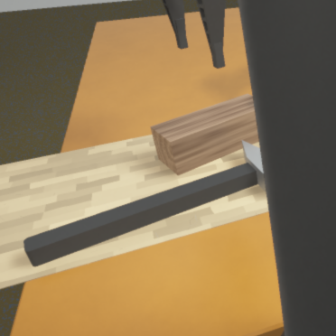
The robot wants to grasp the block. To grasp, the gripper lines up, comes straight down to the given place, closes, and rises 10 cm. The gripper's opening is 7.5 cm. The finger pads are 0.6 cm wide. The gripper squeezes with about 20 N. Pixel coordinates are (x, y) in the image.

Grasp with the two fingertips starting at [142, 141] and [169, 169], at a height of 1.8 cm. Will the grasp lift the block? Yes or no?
No
